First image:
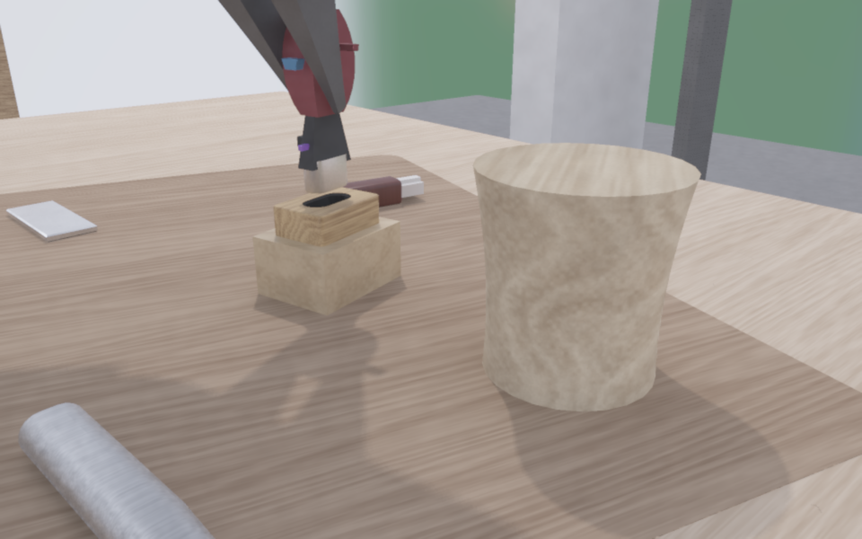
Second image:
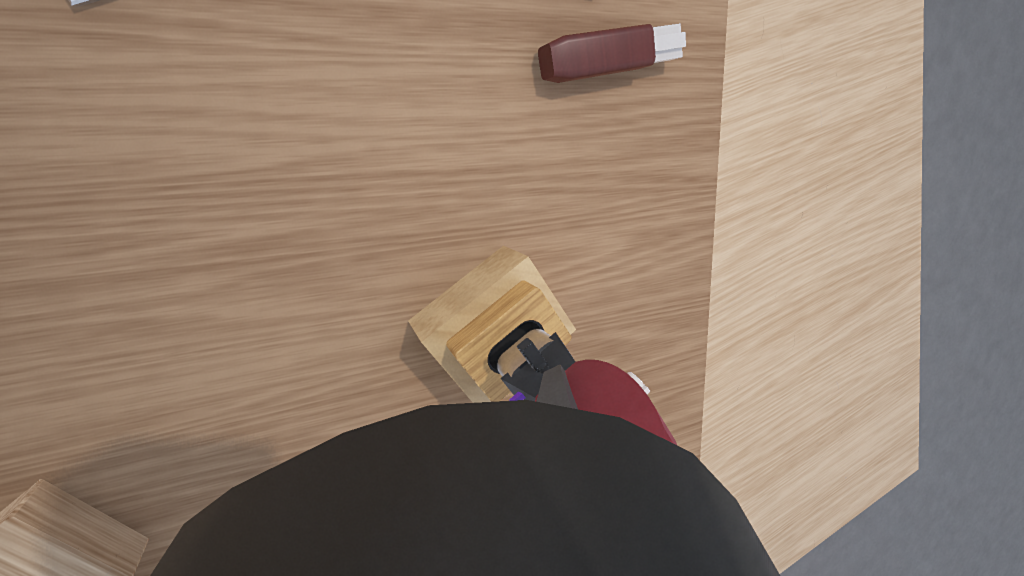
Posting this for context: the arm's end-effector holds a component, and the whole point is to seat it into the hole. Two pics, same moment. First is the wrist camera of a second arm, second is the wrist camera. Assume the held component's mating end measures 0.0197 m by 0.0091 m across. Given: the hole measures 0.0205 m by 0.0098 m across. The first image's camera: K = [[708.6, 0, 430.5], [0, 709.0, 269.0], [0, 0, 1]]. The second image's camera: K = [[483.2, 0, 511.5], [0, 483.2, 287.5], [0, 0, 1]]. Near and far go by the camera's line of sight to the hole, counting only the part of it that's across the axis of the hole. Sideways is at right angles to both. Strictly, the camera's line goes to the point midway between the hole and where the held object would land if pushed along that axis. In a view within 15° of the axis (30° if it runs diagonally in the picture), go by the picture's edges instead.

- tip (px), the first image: [326, 187]
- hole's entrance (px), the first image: [327, 199]
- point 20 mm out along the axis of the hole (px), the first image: [324, 148]
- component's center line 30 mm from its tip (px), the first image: [322, 107]
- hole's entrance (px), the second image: [516, 347]
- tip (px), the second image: [522, 352]
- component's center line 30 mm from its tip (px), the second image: [567, 392]
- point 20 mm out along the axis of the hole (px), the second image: [543, 370]
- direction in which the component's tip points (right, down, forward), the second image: [-0.38, -0.24, 0.90]
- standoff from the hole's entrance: 5 mm
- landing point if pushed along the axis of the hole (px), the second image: [516, 347]
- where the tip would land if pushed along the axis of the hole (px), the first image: [327, 199]

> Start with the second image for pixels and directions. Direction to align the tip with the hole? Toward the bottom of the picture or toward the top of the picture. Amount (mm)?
0 mm
